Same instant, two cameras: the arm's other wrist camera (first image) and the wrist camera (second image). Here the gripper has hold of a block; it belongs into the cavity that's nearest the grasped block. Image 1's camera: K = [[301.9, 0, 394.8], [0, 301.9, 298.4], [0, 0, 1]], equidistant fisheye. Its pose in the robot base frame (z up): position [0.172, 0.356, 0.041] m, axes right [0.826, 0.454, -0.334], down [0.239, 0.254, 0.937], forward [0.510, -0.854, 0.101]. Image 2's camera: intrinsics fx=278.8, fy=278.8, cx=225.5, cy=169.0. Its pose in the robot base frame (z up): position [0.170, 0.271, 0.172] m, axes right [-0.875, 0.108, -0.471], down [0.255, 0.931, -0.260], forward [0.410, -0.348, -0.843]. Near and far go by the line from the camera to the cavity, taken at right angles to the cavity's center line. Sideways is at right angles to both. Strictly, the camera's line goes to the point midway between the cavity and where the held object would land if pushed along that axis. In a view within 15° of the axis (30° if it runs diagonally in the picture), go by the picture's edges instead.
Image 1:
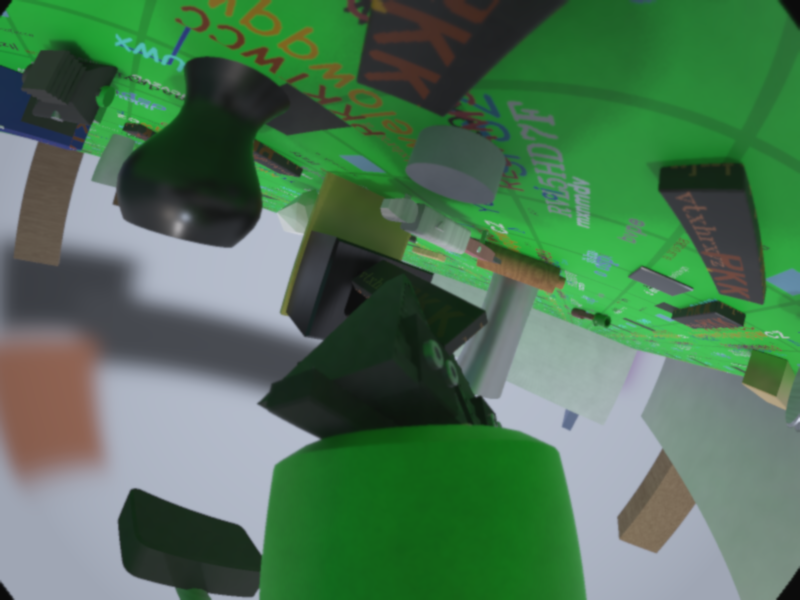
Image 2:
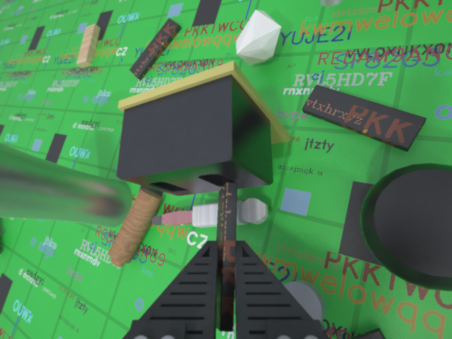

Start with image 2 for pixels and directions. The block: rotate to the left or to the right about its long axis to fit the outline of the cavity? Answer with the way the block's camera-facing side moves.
Left
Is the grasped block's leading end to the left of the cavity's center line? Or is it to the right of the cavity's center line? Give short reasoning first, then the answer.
Tip at [227, 187], cavity at [218, 180]
Gap along the axis ≈ 1.1 mm
Pushed straight in, it lands at [227, 185]
Its miss has a component of 8.8 px to the right
Scale that way ≈ 2.0 px/mm
Offset = 8.8 / 2.0 = 4.4 mm
=> Right
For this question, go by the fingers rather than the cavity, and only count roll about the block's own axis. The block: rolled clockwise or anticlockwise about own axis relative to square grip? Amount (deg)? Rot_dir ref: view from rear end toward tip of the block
Clockwise, 13 deg
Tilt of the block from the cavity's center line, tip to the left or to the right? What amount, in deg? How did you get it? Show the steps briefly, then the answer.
Tip at [227, 187]
50 mm back along its center line: [223, 293]
If it were straight, that would be at [227, 293]
The difference has a component of 4.7 px to the left
At about 2.19 px/mm, that's 4.7 / 2.19 = 2.1 mm
Its rear end leans asin(2.1 / 50) = 2° that way, so its tip points to the right
=> Right, 2 deg
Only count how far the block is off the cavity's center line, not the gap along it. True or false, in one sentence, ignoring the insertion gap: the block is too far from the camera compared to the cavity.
True, it is too far from the camera.
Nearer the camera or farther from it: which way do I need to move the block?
Nearer the camera.
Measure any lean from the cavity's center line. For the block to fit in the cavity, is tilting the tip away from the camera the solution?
No
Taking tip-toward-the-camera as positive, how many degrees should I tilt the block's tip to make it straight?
3 degrees
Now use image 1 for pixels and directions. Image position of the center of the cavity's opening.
[360, 294]
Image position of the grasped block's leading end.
[369, 274]
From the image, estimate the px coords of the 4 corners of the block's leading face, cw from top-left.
[350, 280], [383, 258], [387, 268], [355, 290]
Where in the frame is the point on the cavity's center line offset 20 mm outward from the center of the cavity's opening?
[382, 306]
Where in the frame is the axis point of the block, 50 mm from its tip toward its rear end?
[439, 316]
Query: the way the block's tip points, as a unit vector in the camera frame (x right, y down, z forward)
[-0.53, -0.35, 0.77]
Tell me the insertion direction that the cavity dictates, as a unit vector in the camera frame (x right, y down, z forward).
[-0.55, -0.28, 0.79]
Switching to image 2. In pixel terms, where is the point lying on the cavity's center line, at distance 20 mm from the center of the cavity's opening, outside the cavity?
[218, 222]
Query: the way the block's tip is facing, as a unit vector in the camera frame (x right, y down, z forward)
[0.04, -0.94, 0.35]
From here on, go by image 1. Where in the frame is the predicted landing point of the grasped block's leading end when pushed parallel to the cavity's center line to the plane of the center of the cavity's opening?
[368, 273]
